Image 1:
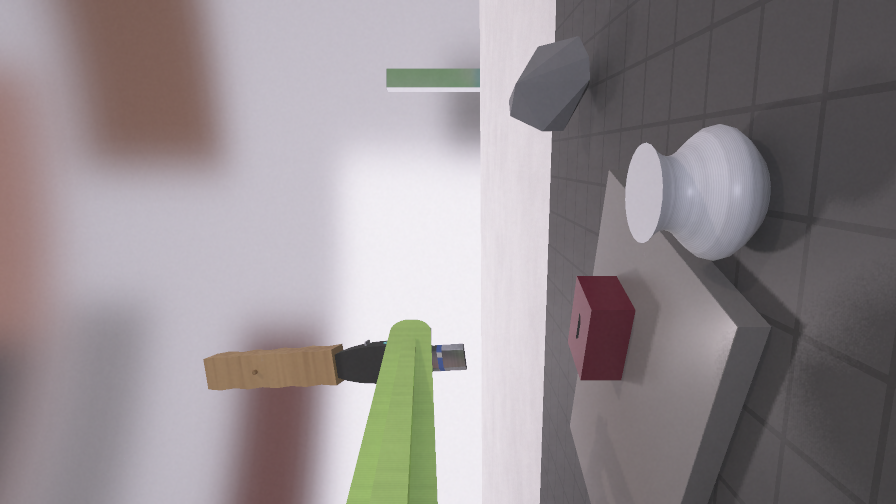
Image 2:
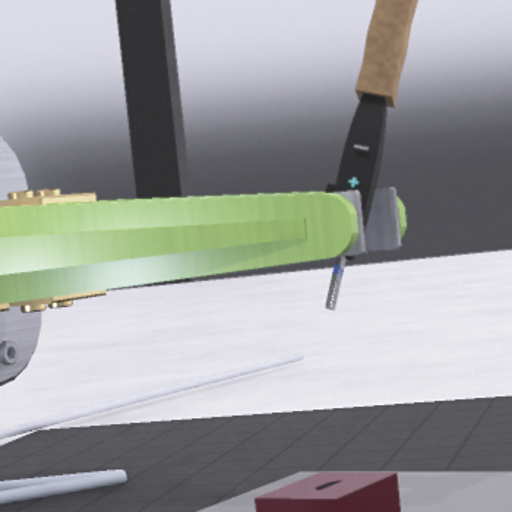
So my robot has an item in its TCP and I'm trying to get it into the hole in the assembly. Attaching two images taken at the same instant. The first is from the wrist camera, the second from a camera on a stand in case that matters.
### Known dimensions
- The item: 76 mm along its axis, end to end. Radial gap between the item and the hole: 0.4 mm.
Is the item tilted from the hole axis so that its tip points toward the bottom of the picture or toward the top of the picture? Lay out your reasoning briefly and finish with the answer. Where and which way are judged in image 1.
Tip at (464, 357)
50 mm back along its center line: (289, 367)
If it were straight, that would be at (259, 357)
The difference has a component of 11.6 px toward the bottom of the picture
At about 3.97 px/mm, that's 11.6 / 3.97 = 2.9 mm
Its back end leans asin(2.9 / 50) = 3° that way, so its tip points toward the top of the picture
Answer: up
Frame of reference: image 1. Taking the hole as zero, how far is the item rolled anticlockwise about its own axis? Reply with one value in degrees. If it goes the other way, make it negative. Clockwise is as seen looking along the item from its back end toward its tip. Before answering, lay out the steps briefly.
Across its tip, its midline runs from (463, 344) to (466, 370)
Matched to the hole, that would run from (461, 346) to (467, 367)
So it's rolled about 24° anticlockwise
Answer: 24
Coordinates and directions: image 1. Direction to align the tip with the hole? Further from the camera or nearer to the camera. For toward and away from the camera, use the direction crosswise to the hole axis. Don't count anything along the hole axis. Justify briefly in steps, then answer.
Image 1: tip at (464, 357), hole at (578, 327)
Image 2: tip at (329, 309), hole at (327, 485)
Let g be the gap along the axis, d the offset away from image 1's camera, and s the offset downward in image 1
s ≈ 7.0 mm
In image 1 it looks 27.1 mm out along the axis: 0.97 g + 0.24 d - 0.01 s = 27.1
In image 2 it looks 3.2 mm across the axis (right is positive): 0.99 d - 0.13 s = 3.2
Solving: g = 27.0 mm, d = 4.2 mm
Answer: nearer
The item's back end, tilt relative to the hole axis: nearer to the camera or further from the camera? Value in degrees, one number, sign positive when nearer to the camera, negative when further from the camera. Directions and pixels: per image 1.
-19
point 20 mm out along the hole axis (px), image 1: (494, 327)
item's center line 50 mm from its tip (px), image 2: (395, 4)
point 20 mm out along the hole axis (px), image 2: (314, 358)
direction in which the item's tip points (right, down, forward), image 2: [-0.21, 0.98, -0.02]
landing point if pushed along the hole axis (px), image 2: (346, 474)
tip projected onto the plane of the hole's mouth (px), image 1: (575, 357)
